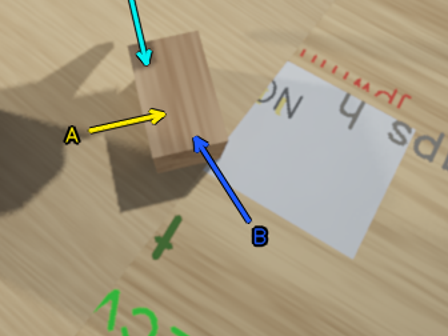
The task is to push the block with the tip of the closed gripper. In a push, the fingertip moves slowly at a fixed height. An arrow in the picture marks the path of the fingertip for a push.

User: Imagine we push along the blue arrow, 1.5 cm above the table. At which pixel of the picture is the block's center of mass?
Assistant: [176, 105]

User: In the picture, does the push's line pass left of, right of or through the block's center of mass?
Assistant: Through it

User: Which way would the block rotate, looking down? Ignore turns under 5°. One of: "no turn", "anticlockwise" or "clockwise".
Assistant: no turn
